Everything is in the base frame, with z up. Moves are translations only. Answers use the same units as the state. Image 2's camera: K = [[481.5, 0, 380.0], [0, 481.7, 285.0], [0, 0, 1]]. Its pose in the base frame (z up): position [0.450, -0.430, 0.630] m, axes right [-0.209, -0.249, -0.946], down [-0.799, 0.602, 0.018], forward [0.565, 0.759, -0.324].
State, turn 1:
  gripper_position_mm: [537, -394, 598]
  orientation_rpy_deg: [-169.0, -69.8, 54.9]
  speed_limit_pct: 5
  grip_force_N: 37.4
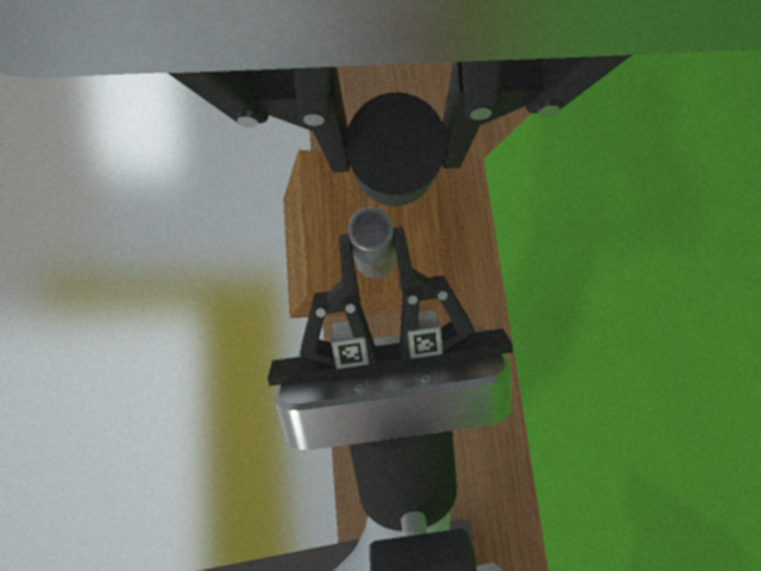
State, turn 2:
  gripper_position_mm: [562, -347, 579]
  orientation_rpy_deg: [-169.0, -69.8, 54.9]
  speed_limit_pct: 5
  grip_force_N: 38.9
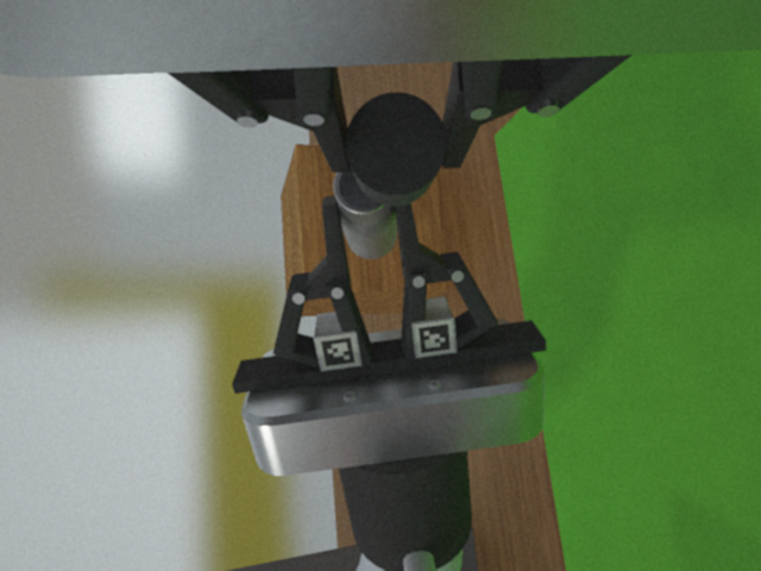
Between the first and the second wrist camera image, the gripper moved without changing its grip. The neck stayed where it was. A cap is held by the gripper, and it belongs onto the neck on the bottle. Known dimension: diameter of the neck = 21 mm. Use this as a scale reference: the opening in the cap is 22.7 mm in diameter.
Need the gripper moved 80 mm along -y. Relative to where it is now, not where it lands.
[0, -80, 0]
